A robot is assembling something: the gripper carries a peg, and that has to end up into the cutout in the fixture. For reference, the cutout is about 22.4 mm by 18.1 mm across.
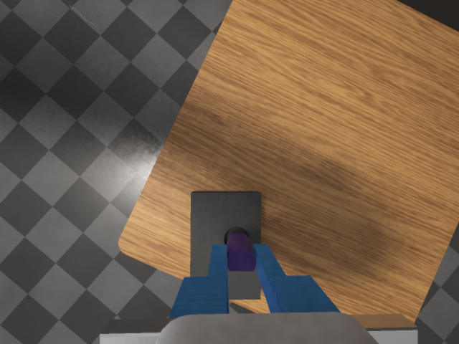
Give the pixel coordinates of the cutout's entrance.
x=236, y=239
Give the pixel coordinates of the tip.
x=238, y=244
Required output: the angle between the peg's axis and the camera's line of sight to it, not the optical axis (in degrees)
23
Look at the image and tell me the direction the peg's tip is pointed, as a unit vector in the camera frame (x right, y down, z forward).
[-0.02, 0.01, 1.00]
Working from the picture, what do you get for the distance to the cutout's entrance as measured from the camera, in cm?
16.3 cm
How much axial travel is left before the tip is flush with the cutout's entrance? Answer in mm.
7.3 mm
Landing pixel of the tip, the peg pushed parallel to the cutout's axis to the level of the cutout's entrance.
x=237, y=240
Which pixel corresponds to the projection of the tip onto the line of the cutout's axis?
x=237, y=242
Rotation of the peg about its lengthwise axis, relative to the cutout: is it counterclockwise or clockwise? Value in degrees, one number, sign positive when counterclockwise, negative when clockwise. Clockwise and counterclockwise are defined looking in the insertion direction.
0
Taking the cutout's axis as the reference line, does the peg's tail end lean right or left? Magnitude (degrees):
1 deg left
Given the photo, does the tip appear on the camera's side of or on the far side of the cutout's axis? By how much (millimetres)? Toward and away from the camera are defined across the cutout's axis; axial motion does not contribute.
1.2 mm to the far side
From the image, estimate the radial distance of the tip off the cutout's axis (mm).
1.4
